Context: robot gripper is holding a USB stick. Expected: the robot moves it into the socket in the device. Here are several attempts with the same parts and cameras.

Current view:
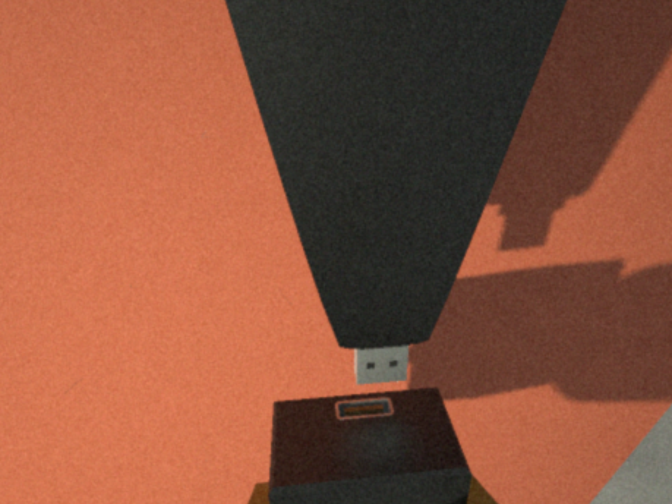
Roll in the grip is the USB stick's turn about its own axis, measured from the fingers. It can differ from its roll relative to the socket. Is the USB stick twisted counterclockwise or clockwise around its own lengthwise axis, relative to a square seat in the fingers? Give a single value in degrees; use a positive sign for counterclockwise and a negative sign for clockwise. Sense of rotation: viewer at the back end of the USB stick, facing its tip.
0

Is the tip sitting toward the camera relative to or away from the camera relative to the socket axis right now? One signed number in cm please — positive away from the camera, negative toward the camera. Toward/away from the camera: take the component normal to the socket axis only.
0.25
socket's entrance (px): (364, 408)
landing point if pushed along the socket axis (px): (380, 401)
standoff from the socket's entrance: 0.77 cm

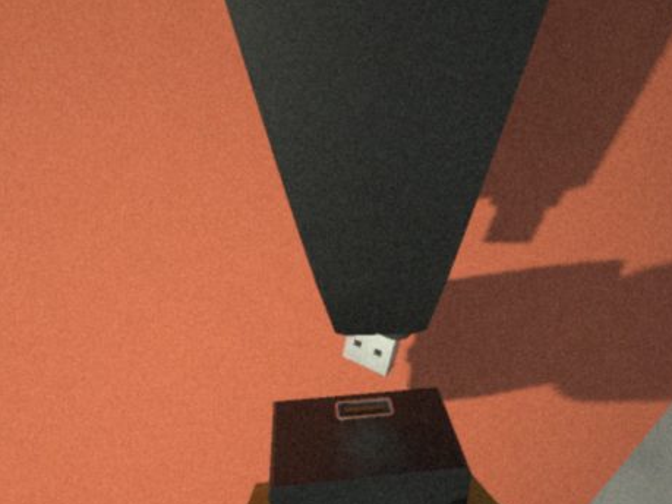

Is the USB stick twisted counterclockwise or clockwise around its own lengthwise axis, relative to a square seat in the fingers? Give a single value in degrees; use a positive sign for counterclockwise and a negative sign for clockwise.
-30

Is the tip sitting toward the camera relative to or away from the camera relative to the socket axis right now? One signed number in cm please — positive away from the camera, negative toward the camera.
0.50
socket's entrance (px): (364, 408)
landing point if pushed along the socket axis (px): (367, 394)
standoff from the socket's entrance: 1.03 cm

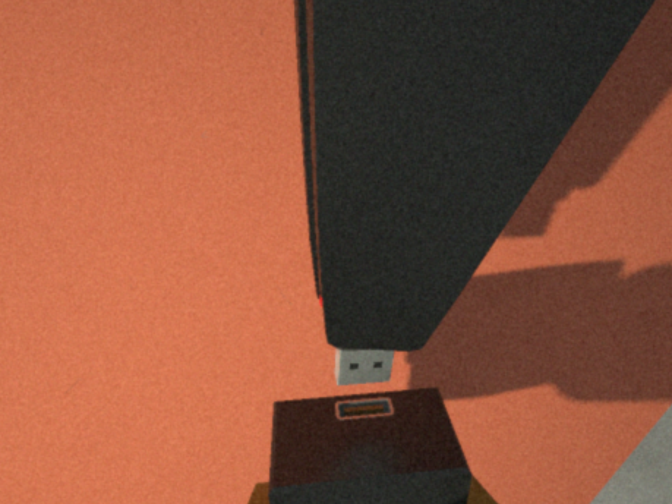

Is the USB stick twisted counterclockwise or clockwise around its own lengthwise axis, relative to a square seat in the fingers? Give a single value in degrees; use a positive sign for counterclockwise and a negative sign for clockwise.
0

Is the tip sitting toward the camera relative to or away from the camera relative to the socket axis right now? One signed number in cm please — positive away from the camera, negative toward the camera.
-0.27
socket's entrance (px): (364, 408)
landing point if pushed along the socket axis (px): (362, 416)
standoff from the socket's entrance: 1.18 cm

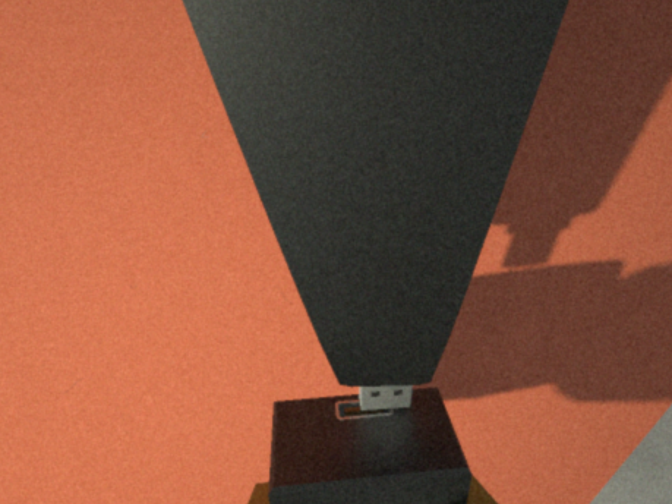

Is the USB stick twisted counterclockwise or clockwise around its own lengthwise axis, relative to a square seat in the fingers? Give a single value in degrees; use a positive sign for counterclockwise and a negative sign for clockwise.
6

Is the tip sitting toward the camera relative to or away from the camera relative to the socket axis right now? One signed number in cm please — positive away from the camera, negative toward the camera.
0.09
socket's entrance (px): (364, 408)
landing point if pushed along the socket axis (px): (384, 406)
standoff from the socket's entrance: 0.13 cm
